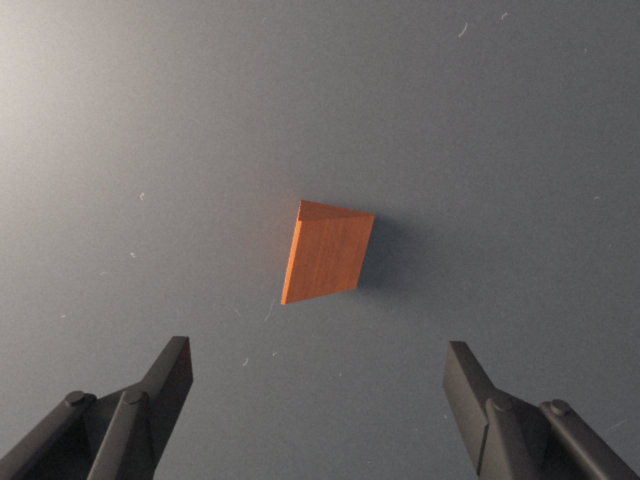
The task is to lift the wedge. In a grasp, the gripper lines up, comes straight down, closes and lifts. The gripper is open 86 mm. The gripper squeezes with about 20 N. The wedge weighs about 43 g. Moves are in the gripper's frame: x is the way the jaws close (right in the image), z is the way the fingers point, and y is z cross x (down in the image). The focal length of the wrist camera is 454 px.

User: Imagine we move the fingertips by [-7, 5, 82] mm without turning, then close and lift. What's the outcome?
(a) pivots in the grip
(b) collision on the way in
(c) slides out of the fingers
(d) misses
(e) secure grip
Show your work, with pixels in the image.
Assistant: Open fingertips: [221, 270] and [389, 273]
Their height above the table: 47 mm
Way in: clear.
Between the pads: nothing. They close 7 mm short of it.
Answer: d
